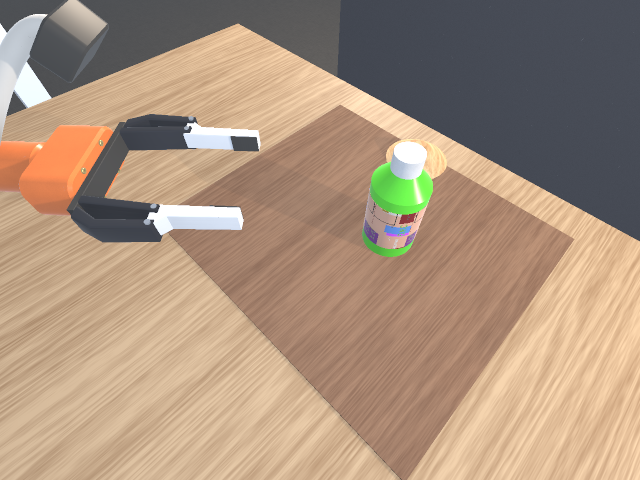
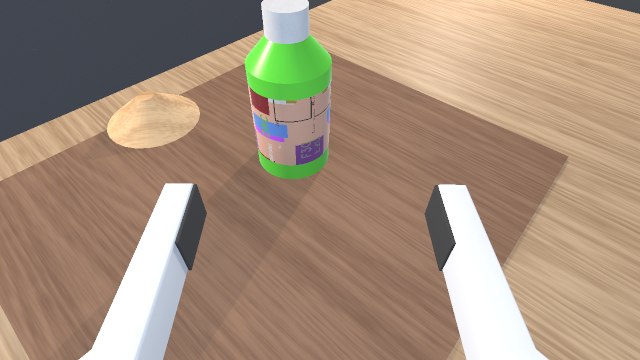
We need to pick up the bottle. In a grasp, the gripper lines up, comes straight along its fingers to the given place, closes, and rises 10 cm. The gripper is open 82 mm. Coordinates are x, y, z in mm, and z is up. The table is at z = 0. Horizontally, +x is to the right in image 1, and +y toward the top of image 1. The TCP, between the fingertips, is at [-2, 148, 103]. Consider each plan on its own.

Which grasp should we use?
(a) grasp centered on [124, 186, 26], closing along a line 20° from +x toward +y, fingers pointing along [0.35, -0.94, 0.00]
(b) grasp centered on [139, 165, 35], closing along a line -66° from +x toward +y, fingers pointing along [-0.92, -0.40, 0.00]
(b)

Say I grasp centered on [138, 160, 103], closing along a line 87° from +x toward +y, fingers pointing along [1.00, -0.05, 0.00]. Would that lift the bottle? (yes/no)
yes

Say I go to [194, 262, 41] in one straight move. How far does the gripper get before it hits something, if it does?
About 133 mm

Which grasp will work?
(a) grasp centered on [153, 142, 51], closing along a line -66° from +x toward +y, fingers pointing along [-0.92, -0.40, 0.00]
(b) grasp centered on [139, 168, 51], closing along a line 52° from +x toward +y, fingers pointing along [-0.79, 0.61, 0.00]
(b)

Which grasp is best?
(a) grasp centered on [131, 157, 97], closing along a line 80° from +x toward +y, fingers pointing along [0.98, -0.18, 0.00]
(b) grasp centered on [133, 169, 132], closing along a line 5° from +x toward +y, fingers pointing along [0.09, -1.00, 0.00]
(a)

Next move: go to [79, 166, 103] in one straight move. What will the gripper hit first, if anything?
Nothing
